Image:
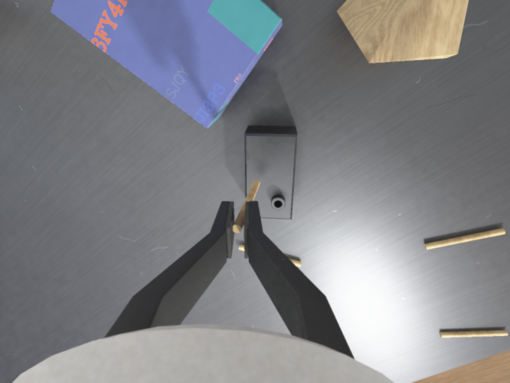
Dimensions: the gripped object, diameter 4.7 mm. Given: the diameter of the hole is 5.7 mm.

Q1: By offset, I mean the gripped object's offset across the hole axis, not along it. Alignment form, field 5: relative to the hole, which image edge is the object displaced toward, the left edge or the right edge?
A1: Left edge
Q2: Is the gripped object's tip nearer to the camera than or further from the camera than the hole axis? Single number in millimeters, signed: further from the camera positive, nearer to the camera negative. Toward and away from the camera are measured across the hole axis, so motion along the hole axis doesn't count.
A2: -16.7
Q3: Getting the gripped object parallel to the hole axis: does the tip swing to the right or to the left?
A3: Left
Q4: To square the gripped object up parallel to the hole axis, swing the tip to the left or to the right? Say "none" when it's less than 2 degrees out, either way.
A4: Left
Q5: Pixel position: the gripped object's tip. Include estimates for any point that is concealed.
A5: (256, 182)
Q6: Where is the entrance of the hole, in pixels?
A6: (278, 204)
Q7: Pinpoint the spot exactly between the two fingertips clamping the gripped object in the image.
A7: (240, 215)
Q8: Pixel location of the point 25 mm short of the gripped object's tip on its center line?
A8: (249, 199)
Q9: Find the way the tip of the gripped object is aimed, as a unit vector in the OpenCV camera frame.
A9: [0.17, -0.42, 0.89]
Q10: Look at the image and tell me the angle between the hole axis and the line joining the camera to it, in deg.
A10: 28
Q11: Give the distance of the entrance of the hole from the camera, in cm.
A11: 20.2 cm
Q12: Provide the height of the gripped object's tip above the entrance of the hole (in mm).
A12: 4.1
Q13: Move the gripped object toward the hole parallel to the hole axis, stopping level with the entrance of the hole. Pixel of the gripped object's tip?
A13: (257, 180)
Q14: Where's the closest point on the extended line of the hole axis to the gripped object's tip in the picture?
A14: (278, 206)
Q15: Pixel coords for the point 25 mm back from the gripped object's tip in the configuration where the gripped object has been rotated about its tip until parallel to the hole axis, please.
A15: (253, 199)
